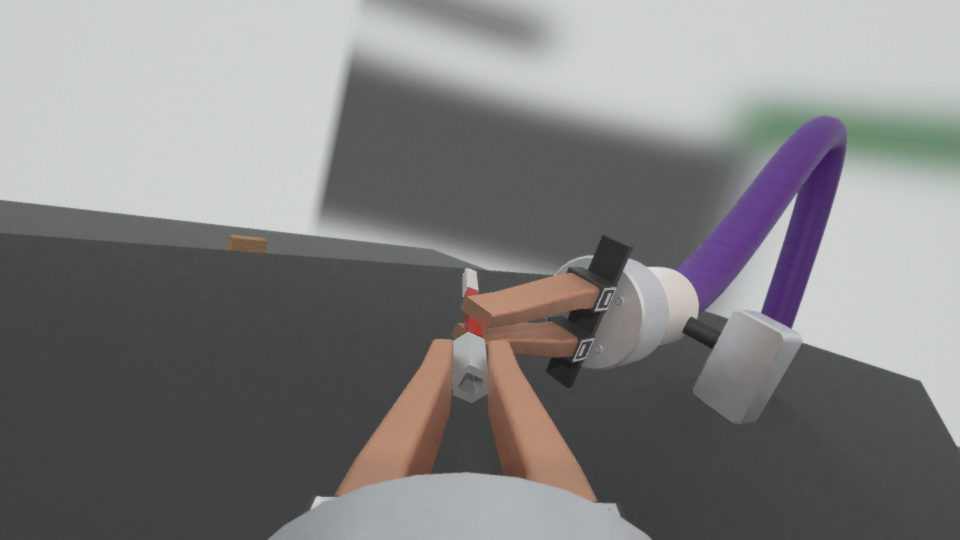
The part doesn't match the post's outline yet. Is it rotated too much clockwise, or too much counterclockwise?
It's rotated too much clockwise.
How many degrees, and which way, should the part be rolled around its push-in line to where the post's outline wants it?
5° counterclockwise.
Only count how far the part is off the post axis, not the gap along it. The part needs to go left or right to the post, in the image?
Right
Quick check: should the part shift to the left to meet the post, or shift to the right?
It should shift to the right.
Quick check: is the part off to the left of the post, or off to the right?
It's off to the left.
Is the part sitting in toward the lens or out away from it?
in
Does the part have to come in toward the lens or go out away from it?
out
